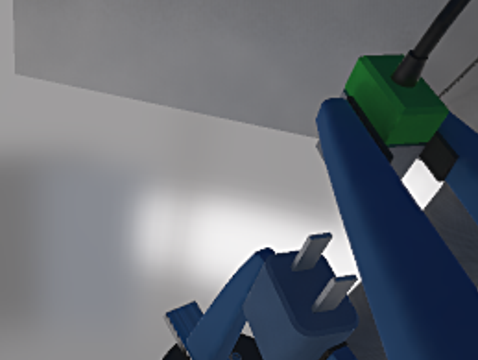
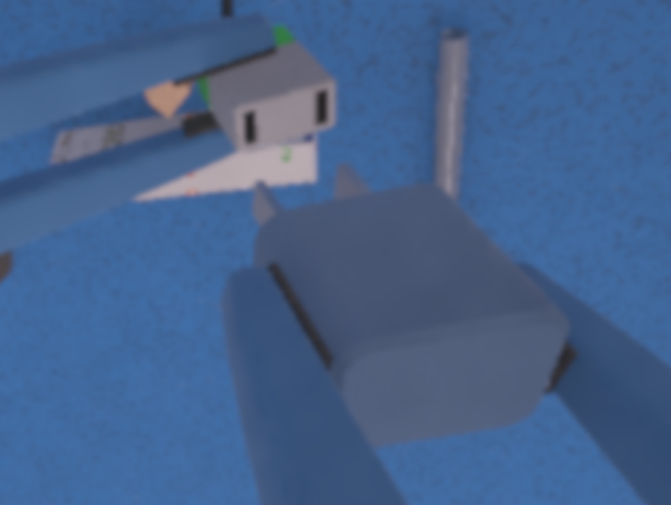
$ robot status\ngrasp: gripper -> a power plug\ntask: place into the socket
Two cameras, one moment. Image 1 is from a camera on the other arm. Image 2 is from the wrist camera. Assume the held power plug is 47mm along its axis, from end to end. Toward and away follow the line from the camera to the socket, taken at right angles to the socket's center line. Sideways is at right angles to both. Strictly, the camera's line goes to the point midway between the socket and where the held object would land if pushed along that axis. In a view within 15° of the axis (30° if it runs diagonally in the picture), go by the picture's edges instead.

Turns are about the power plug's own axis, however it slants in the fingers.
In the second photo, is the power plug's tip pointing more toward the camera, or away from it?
Away

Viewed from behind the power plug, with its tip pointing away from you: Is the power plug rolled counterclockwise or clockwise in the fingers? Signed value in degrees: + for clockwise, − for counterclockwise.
-13

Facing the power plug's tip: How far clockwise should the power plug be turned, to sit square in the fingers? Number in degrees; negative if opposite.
-13

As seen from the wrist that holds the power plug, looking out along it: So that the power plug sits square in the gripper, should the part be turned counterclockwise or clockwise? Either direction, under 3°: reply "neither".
Clockwise

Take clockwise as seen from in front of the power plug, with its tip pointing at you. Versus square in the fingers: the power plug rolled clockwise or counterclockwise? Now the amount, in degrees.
13° clockwise
